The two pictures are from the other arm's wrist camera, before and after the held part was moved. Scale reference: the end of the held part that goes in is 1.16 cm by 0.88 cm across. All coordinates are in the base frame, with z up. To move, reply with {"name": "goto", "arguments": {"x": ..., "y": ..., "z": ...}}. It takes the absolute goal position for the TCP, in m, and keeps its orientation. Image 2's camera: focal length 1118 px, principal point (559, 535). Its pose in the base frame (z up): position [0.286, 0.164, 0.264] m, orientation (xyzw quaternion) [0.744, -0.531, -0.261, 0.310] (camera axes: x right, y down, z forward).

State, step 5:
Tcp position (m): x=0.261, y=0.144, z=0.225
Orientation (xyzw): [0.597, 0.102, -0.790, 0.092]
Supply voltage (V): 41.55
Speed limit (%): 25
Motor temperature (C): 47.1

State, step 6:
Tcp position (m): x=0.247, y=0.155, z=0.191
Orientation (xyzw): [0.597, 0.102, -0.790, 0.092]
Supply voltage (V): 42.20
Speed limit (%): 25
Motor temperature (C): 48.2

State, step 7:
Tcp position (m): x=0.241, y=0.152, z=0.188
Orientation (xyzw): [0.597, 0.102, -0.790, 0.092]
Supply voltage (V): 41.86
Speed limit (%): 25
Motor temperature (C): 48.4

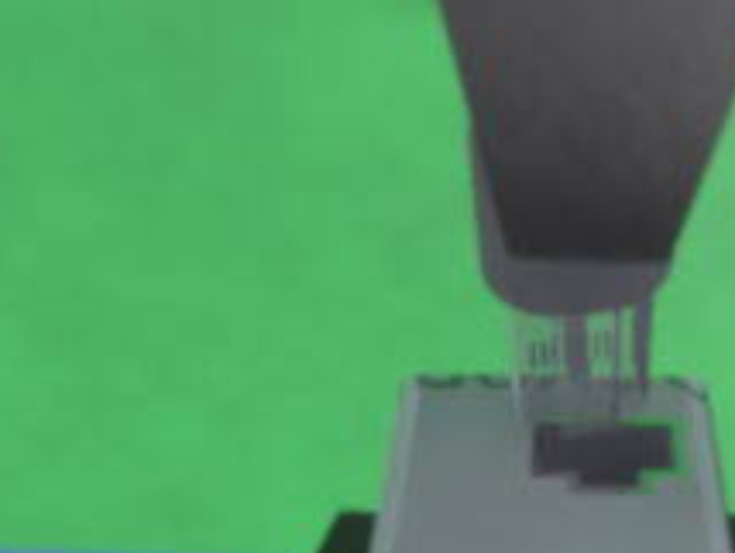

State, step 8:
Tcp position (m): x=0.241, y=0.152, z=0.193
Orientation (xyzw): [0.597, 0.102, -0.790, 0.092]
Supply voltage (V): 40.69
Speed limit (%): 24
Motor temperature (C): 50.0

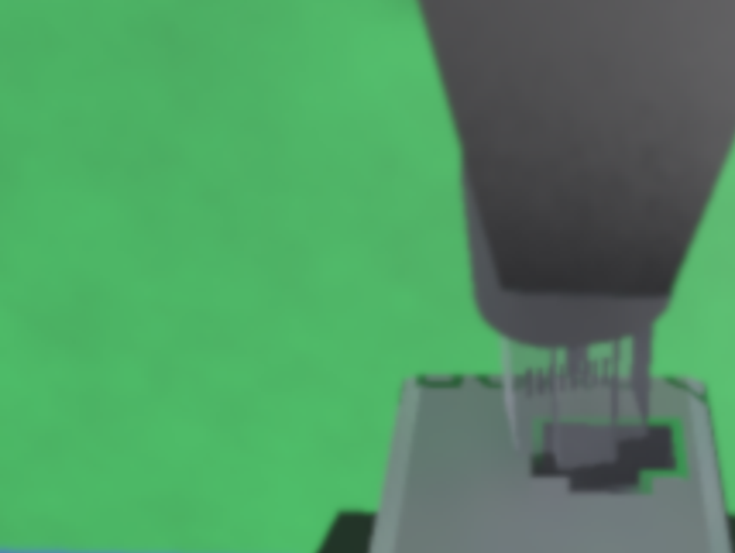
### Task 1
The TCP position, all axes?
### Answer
x=0.241, y=0.152, z=0.193
